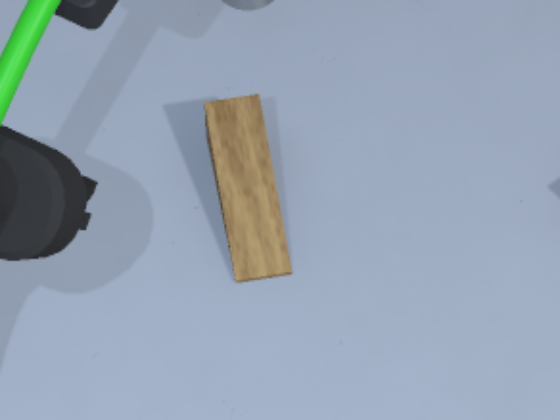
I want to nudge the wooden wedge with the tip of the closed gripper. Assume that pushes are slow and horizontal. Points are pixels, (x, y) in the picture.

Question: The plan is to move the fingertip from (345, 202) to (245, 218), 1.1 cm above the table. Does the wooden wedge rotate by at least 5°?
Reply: Yes
